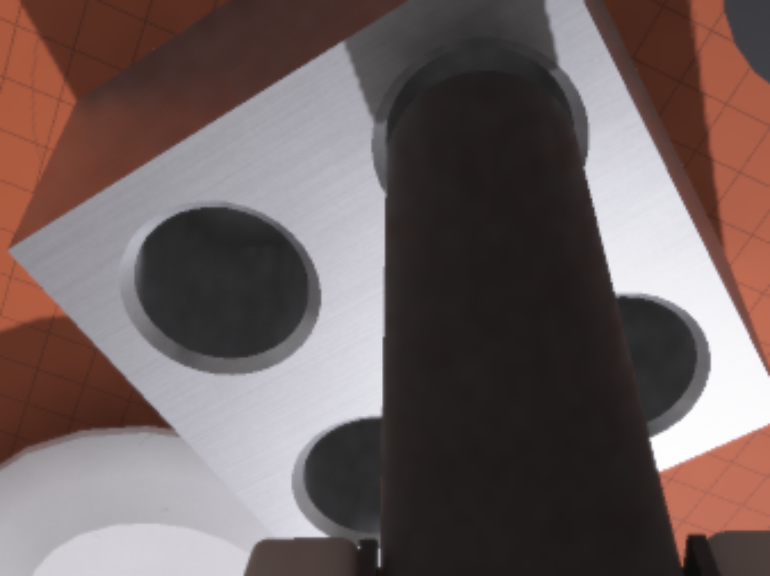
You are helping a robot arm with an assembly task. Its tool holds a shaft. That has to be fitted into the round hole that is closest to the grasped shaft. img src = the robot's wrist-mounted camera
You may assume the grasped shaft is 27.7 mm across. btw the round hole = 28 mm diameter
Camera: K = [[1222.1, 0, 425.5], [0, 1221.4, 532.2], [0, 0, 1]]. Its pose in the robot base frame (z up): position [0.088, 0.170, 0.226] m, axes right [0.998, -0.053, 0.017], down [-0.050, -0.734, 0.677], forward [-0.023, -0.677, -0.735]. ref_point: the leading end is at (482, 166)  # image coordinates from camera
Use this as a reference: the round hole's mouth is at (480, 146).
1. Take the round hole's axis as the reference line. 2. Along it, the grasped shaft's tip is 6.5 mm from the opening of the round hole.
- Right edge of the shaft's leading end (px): (579, 153)
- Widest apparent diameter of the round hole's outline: 191 px
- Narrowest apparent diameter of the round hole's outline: 179 px
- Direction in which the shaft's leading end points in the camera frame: [-0.02, -0.68, 0.74]
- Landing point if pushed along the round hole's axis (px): (480, 146)
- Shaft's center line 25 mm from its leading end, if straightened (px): (492, 255)
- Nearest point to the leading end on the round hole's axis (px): (482, 166)
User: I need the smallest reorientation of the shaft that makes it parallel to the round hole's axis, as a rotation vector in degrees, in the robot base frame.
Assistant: [0, 0, 0]
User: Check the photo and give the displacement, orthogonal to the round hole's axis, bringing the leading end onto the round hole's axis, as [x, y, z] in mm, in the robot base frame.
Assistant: [0.0, -0.1, 0.0]
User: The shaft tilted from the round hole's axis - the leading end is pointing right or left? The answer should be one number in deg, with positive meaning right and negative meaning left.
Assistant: 0.0
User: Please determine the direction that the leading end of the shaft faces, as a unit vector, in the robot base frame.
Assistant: [0.00, 0.00, -1.00]
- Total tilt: 0.0 degrees
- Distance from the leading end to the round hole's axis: 0 mm
